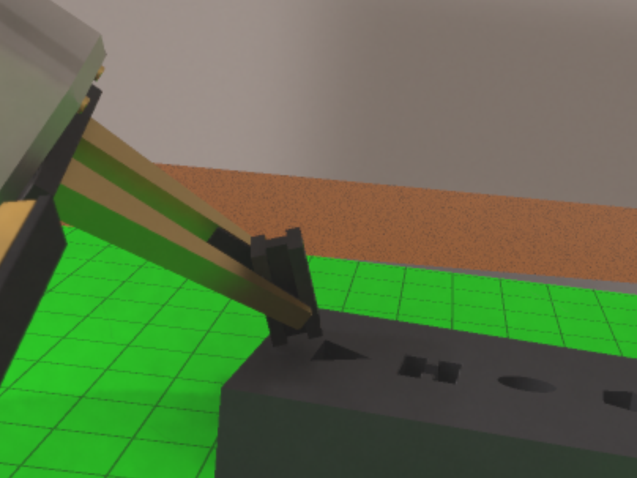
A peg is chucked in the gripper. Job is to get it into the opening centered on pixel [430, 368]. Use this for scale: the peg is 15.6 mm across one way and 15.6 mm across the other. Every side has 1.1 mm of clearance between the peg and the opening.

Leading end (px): (296, 329)
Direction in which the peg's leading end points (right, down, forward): [0.15, 0.90, 0.41]
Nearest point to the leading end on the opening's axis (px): (431, 354)
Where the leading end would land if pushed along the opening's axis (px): (295, 343)
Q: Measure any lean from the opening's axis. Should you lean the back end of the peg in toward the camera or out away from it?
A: away
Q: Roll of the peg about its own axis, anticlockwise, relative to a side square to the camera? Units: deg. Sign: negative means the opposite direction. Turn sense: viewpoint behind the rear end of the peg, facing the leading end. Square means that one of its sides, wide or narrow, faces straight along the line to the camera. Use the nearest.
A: -3.3
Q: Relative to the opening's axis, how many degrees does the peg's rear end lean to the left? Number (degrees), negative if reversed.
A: 15.5
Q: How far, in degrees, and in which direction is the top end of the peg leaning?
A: 15.5° to the left
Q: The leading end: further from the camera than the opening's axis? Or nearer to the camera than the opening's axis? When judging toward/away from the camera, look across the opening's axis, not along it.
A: Further
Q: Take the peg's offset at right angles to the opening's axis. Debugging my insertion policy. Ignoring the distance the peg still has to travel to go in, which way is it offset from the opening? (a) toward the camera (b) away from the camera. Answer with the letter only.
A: b
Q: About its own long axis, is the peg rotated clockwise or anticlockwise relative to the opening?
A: Anticlockwise
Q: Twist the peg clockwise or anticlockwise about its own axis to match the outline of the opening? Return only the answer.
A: Clockwise
